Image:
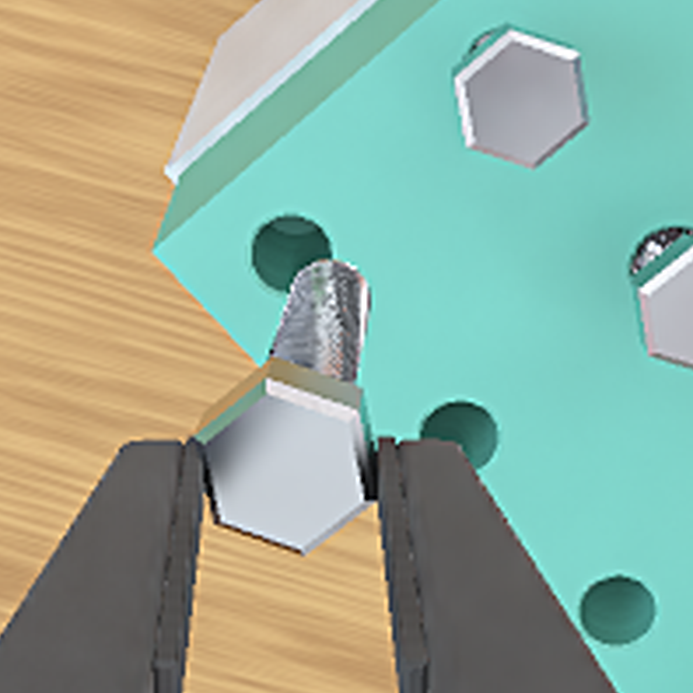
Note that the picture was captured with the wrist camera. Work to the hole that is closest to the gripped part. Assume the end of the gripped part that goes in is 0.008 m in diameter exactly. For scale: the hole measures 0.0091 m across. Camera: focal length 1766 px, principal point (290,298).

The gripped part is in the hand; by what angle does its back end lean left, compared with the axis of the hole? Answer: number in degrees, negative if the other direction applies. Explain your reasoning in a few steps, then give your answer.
Tip at (331,296)
30 mm back along its center line: (302,405)
If it were straight, that would be at (331,403)
The difference has a component of 29.4 px left
At about 12.36 px/mm, that's 29.4 / 12.36 = 2.4 mm
Its back end leans asin(2.4 / 30) = 5° that way, so its tip points right
Final answer: 5

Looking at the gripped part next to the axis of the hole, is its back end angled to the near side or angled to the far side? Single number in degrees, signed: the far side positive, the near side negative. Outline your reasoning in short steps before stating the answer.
Tip at (331,296)
30 mm back along its center line: (302,405)
If it were straight, that would be at (331,403)
The difference has a component of 3.4 px to the far side
At about 11.61 px/mm, that's 3.4 / 11.61 = 0.3 mm
Its back end leans asin(0.3 / 30) = 1° that way, so its tip points to the near side
Final answer: 1

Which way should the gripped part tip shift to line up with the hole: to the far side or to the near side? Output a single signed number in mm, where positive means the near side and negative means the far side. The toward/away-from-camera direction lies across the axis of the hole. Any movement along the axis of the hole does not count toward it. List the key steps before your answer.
Tip at (331,296), hole at (291,256)
Gap along the axis ≈ 26.5 mm
Pushed straight in, it lands at (331,228)
Its miss has a component of 29.3 px to the near side
Scale that way ≈ 8.65 px/mm
Offset = 29.3 / 8.65 = 3.4 mm
Final answer: -3.4

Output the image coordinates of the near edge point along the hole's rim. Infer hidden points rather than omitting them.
(292,216)

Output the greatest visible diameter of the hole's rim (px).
81 px

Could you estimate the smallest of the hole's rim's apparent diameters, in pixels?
78 px

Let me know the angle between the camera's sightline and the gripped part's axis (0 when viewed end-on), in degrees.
18°

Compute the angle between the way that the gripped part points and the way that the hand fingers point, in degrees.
6°
